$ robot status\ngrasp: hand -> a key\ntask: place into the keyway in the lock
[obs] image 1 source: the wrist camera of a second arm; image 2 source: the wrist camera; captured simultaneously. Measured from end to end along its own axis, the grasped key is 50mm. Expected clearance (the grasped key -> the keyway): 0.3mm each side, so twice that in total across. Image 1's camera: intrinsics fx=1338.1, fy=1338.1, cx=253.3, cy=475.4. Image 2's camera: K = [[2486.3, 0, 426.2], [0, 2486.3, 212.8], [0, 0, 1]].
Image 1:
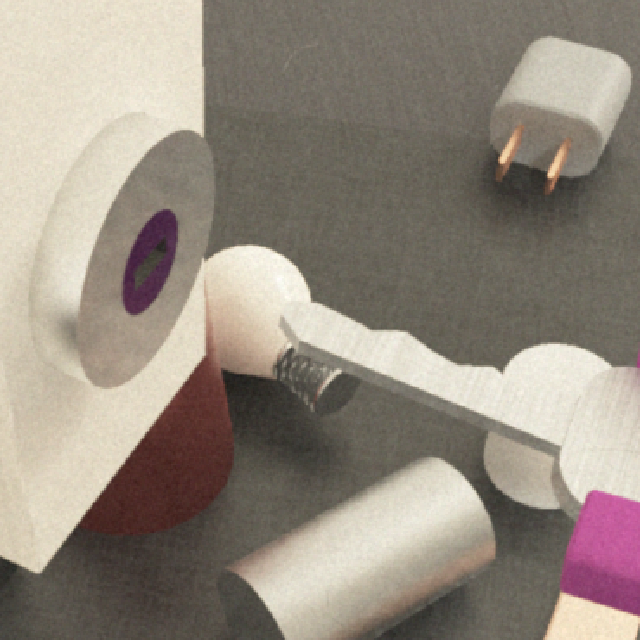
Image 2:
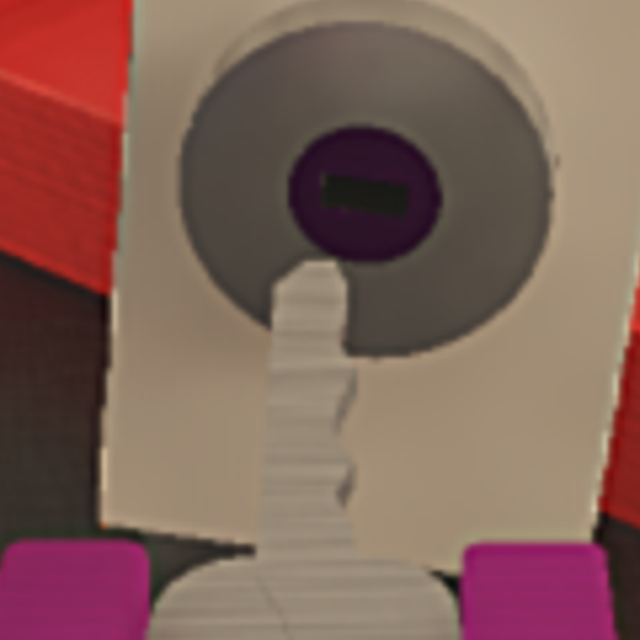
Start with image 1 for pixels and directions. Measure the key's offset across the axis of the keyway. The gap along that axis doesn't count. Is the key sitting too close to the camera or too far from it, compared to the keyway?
Too close

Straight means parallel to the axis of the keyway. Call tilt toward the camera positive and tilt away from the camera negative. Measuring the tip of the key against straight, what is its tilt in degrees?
+9°

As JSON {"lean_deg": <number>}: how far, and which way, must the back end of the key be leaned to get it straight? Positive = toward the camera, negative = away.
{"lean_deg": 9}

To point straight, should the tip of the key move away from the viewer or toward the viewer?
away
